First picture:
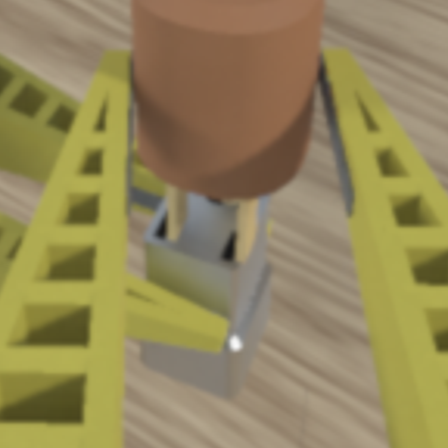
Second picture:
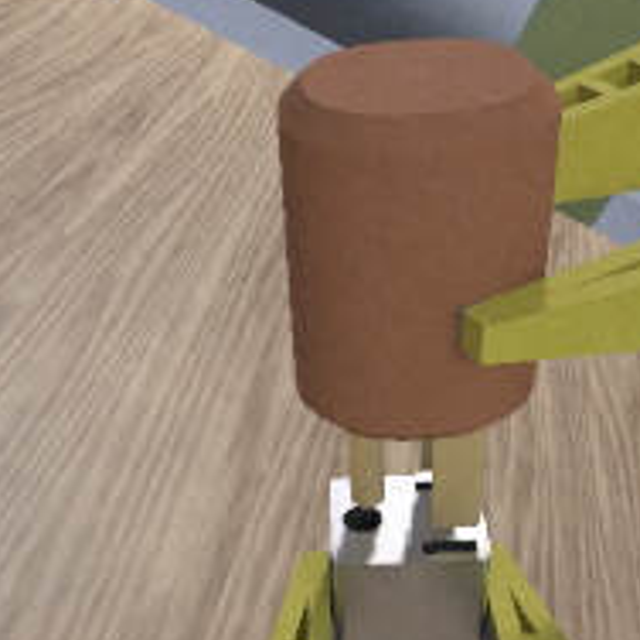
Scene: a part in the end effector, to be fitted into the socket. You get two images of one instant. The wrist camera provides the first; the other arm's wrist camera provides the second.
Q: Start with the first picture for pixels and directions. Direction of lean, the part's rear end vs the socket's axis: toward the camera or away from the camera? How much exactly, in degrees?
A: 0.0°
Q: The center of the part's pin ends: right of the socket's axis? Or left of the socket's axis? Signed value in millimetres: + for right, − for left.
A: 2.3
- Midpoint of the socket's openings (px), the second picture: x=406, y=516
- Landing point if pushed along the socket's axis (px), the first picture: x=220, y=223
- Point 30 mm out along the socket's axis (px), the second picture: x=407, y=321
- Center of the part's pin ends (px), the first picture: x=220, y=218
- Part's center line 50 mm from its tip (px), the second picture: x=415, y=134
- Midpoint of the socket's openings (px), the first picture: x=208, y=215
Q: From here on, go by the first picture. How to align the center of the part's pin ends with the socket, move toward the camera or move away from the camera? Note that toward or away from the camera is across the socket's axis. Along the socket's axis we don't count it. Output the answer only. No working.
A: Away
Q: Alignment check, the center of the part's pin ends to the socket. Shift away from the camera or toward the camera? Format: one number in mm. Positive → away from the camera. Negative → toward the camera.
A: 1.7
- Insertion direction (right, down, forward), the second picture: [0.07, 0.78, 0.62]
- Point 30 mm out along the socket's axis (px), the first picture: x=210, y=90
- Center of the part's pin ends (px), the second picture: x=411, y=497
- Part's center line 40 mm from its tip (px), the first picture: x=226, y=44
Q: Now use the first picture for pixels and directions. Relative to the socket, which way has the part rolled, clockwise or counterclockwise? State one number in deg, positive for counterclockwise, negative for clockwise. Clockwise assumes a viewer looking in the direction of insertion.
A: 1.0
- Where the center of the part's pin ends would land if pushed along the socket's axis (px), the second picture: x=410, y=503
